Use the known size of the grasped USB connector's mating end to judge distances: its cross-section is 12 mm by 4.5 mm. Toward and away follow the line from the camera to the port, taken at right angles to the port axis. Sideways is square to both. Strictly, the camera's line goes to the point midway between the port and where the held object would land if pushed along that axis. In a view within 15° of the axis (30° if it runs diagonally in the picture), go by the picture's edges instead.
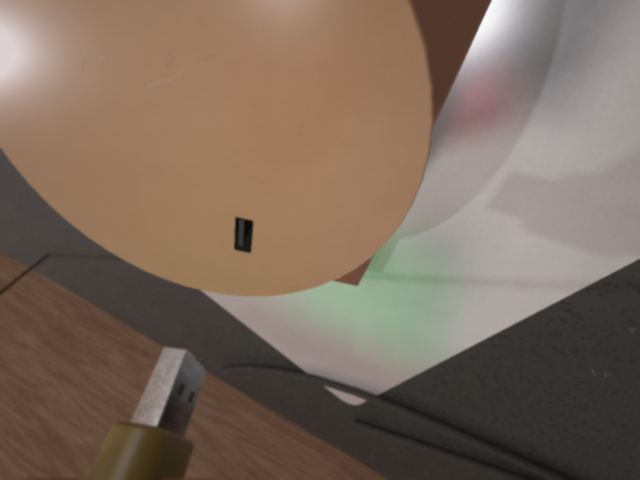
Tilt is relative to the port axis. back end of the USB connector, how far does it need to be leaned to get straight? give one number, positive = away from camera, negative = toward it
-8°
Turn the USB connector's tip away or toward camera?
away
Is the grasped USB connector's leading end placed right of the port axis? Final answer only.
No
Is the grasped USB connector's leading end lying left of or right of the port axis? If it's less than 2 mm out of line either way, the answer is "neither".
neither
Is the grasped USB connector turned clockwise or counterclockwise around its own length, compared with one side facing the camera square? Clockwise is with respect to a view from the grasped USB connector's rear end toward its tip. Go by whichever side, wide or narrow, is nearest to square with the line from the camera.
Counterclockwise
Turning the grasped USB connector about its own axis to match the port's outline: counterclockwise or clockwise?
Clockwise
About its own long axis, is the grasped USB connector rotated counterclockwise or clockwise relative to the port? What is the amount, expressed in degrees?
Counterclockwise, 12°
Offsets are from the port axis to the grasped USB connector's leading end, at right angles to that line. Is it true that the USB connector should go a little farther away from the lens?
No
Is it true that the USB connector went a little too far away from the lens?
Yes
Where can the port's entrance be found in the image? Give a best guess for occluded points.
(243, 235)
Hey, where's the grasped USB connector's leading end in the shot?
(187, 359)
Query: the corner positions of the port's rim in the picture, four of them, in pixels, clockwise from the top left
(235, 216), (253, 220), (251, 253), (234, 249)
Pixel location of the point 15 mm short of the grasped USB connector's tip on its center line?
(150, 454)
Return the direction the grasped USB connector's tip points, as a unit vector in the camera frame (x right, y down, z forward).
[0.13, -0.75, 0.65]
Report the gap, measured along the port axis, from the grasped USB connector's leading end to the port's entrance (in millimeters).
35.2 mm
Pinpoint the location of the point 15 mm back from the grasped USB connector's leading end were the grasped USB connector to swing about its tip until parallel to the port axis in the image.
(146, 452)
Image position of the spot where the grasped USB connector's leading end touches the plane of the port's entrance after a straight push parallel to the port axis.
(239, 238)
